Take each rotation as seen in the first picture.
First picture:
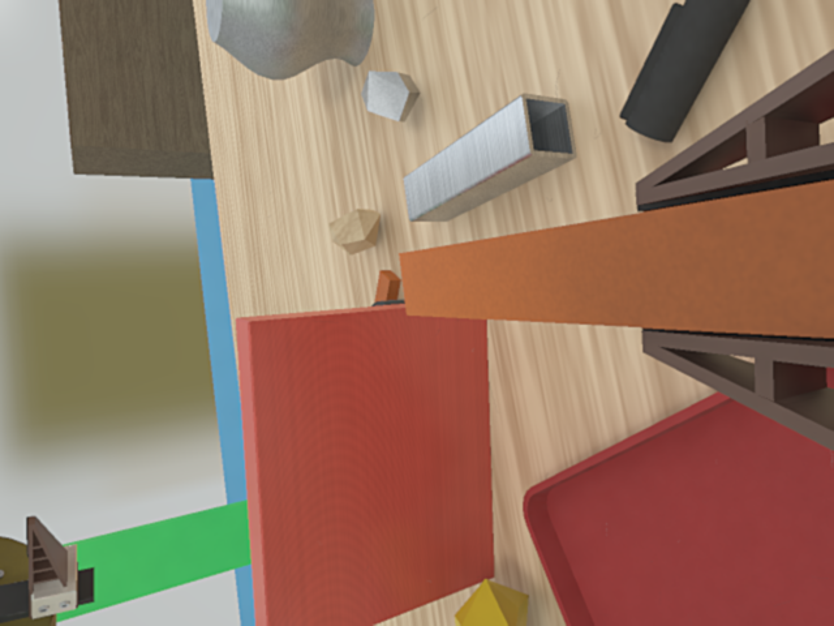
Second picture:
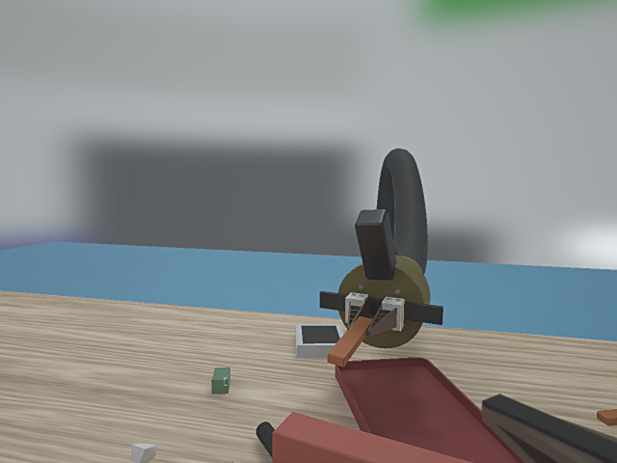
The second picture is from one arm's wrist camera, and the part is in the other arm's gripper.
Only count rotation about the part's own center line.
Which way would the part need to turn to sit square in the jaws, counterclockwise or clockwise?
clockwise
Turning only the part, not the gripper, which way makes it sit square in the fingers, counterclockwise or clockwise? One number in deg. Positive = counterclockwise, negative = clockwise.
-4
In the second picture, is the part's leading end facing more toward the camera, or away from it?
toward
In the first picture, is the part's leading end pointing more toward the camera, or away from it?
away
